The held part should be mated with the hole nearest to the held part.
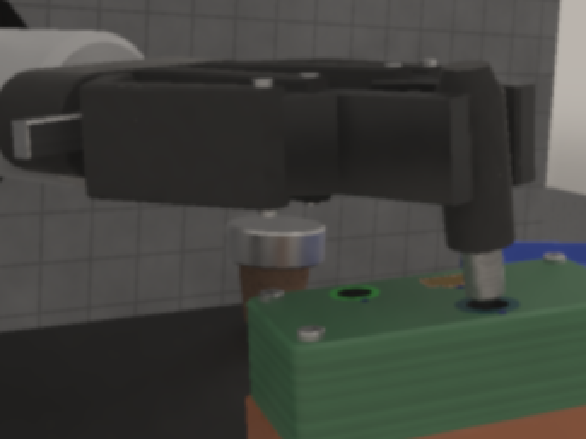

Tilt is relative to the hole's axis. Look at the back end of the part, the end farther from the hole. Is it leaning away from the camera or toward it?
Toward it
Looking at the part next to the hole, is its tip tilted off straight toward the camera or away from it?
Its tip is tilted off away from the camera.
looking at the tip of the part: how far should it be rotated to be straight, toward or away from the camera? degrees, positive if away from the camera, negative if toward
-6.7°
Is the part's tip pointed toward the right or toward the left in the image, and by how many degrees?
Toward the right, 3.7°
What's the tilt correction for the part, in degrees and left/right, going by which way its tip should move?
3.7° left
